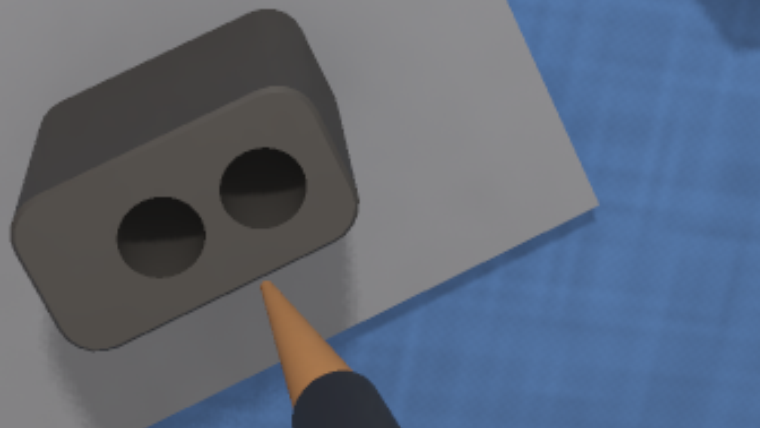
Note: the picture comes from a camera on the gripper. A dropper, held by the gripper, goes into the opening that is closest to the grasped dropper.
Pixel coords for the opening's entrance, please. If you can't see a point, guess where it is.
(263, 188)
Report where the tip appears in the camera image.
(266, 286)
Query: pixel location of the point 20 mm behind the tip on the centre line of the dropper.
(296, 341)
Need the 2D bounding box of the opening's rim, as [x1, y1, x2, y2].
[219, 147, 306, 228]
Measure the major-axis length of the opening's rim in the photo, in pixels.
88 px
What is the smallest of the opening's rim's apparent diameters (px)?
80 px
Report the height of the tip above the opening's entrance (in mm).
36.3 mm
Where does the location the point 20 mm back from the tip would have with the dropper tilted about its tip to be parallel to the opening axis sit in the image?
(272, 362)
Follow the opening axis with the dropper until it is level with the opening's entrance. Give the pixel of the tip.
(258, 179)
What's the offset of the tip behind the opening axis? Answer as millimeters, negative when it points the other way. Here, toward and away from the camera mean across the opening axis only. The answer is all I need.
-1.5
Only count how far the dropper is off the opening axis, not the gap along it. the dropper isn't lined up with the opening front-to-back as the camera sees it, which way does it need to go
back, away from the camera
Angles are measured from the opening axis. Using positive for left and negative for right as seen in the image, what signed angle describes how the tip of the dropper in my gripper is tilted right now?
9°
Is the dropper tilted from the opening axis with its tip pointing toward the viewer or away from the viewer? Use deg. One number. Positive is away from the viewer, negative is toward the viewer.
6
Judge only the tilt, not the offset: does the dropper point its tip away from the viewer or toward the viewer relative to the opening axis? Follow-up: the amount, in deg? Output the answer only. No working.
Away, 6 degrees
